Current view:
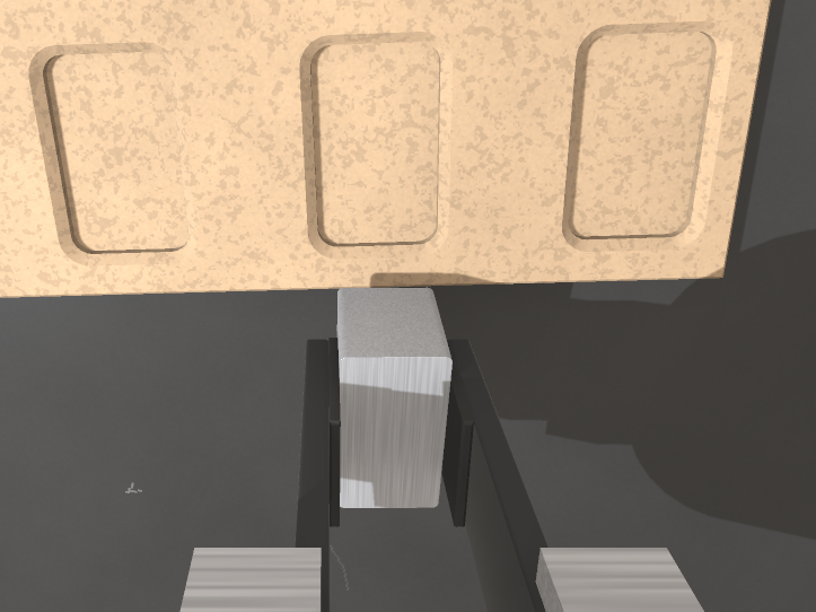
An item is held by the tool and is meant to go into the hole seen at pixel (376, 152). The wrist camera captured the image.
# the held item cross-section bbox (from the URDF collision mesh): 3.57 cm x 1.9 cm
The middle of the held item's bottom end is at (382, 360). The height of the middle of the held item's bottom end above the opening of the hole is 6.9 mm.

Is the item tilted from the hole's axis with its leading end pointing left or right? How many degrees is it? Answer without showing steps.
0 degrees
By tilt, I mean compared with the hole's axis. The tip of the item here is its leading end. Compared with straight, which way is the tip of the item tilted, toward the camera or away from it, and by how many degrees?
Toward the camera, 6°
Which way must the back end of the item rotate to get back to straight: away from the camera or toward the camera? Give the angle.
Toward the camera, 6°
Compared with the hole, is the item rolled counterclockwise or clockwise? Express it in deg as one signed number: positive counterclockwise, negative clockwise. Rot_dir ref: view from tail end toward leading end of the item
-2
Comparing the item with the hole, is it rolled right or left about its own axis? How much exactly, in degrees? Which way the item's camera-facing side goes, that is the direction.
right, 2 degrees
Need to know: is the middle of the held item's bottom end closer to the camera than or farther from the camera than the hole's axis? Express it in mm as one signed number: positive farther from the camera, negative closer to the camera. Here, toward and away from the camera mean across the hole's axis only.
43
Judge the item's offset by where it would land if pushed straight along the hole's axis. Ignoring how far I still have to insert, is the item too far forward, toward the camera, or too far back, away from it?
It's too far back.
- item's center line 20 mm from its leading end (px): (391, 431)
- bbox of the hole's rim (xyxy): [309, 41, 442, 250]
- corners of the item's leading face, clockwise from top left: (337, 287), (433, 287), (422, 425), (336, 425)
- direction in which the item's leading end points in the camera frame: [0.00, -0.42, 0.91]
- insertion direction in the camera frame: [0.01, -0.32, 0.95]
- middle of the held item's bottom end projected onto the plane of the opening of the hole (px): (380, 342)
